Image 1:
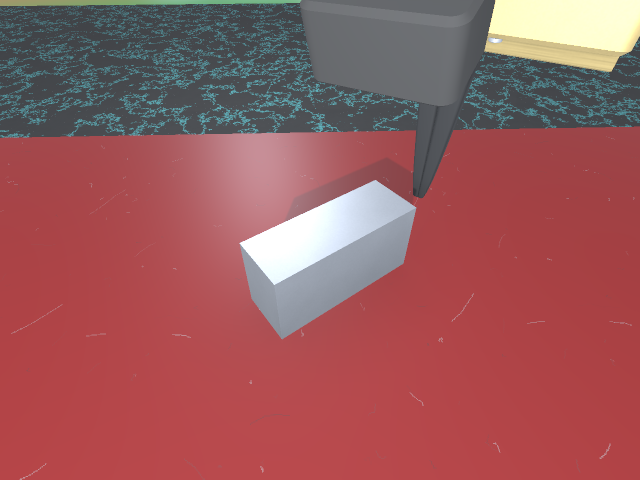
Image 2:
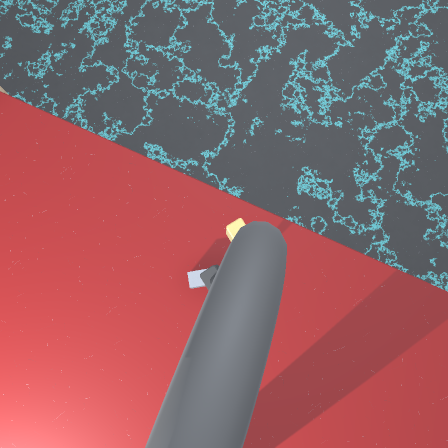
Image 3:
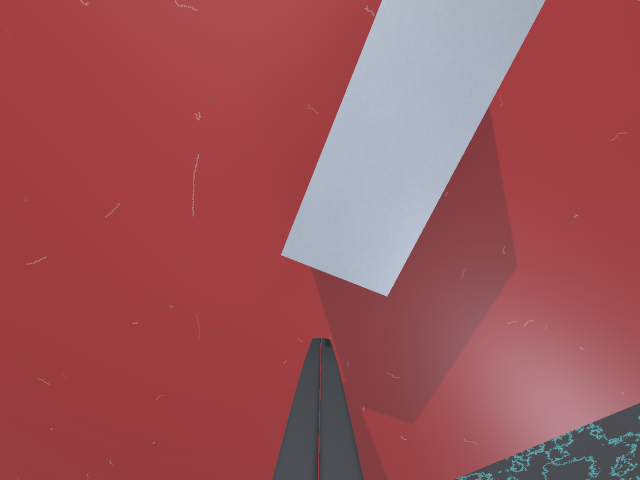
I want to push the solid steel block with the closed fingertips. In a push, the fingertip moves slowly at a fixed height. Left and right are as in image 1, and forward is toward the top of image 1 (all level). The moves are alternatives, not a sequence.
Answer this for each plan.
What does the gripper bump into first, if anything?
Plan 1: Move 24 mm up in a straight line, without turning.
Nothing
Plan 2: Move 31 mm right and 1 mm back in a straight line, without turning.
Nothing
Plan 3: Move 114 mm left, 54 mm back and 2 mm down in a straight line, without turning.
The solid steel block
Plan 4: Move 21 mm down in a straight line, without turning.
The table
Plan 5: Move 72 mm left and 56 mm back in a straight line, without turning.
The solid steel block
